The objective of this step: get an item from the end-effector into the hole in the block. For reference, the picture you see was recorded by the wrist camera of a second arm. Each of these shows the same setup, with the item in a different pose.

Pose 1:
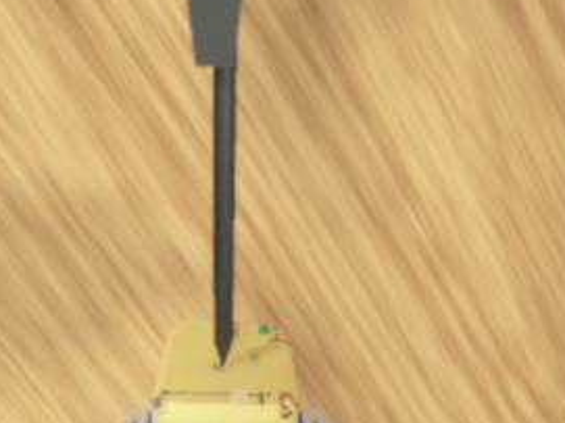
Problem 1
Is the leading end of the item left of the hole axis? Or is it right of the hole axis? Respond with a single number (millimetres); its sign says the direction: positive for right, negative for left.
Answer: 0.1
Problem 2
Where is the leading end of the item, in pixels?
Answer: [223, 365]
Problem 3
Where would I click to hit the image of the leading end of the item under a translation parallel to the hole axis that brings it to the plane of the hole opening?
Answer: [223, 366]
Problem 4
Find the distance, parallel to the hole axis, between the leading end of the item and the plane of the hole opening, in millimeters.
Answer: 0.2 mm

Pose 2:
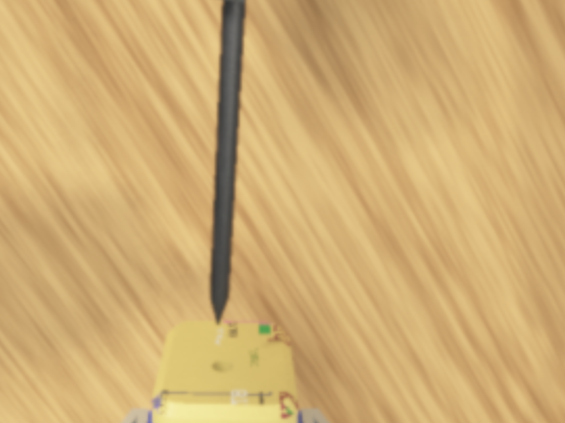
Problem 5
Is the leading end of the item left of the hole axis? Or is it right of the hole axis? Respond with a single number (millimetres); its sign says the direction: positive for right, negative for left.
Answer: -0.8
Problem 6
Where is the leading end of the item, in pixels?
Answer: [217, 324]
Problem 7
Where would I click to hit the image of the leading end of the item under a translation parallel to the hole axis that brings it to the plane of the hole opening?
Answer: [217, 364]
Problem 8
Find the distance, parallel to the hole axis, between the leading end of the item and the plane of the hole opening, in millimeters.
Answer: 7.9 mm

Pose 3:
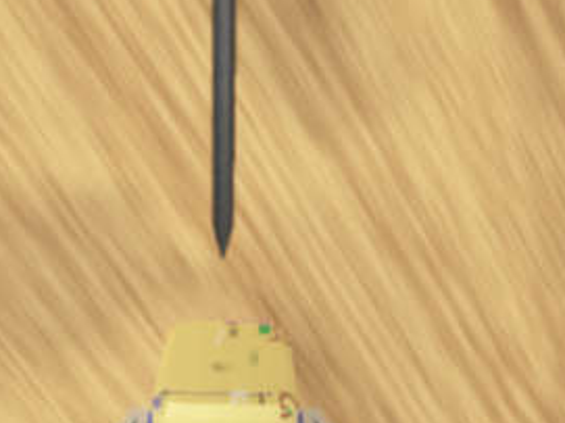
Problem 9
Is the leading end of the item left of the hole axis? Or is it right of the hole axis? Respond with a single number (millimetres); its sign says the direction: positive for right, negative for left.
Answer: 0.0
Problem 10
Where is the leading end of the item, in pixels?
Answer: [222, 258]
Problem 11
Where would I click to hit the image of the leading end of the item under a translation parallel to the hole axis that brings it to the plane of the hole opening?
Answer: [222, 377]
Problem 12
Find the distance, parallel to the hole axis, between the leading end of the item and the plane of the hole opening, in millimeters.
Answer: 21.6 mm

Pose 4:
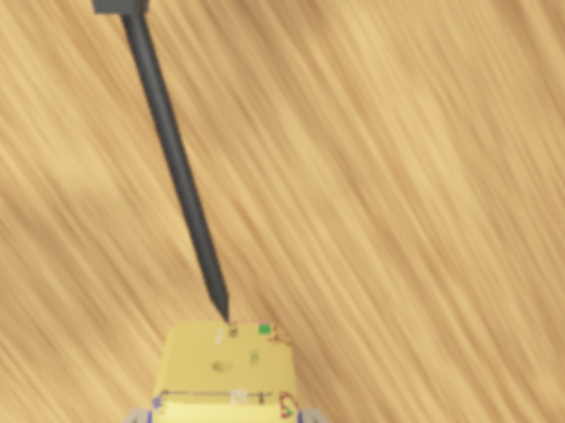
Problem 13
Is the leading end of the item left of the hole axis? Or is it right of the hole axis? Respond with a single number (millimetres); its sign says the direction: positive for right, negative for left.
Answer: 0.8
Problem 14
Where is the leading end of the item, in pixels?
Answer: [227, 322]
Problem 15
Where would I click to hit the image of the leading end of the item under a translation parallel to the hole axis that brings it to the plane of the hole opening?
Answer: [226, 364]
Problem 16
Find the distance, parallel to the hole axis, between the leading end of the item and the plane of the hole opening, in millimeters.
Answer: 8.2 mm

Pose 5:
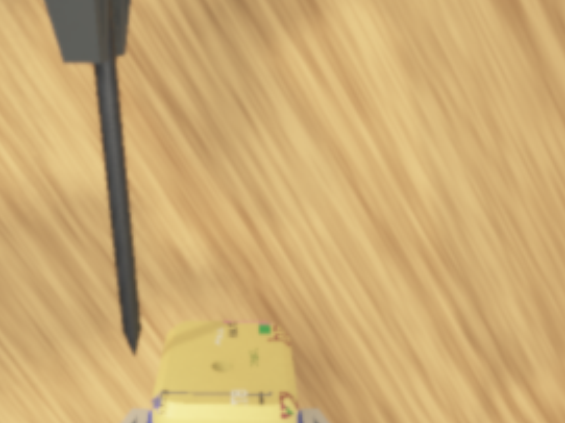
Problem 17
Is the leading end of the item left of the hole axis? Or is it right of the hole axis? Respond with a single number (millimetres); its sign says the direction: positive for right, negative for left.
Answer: -15.4
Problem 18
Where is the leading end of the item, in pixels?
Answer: [134, 355]
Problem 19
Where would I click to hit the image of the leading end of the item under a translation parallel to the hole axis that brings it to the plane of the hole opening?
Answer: [134, 355]
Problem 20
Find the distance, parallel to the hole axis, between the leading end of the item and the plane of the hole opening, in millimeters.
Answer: 0.2 mm

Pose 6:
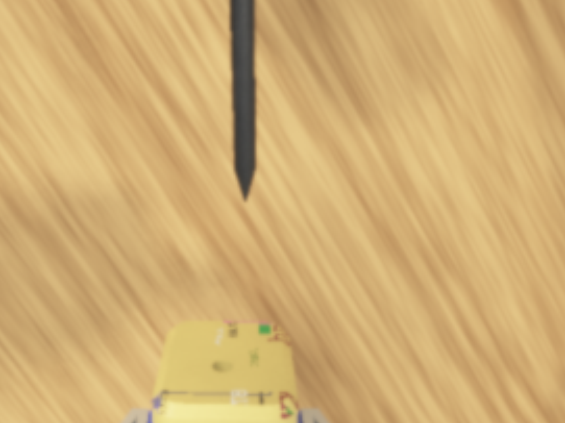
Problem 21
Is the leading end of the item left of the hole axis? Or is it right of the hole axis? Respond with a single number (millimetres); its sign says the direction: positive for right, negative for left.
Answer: 3.4
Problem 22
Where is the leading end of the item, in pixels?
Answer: [245, 201]
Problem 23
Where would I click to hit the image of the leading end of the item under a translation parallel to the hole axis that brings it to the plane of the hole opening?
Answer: [241, 364]
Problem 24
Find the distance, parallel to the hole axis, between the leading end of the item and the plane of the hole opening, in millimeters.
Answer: 29.4 mm

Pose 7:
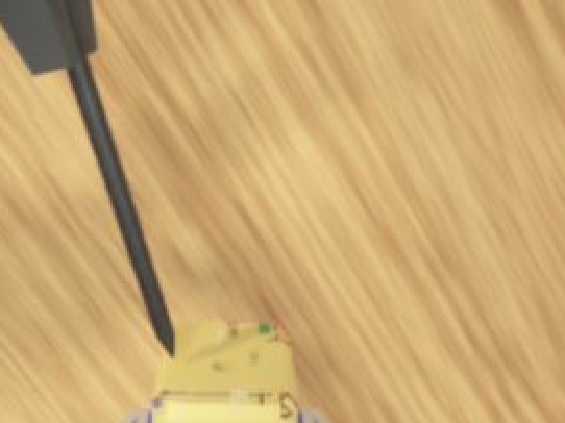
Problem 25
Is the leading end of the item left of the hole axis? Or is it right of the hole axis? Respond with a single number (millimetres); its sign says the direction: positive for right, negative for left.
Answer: -8.5
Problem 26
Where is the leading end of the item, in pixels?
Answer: [173, 358]
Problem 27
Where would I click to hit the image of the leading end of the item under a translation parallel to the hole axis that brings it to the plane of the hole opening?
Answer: [173, 367]
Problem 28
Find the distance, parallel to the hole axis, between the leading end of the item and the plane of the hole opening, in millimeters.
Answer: 1.8 mm
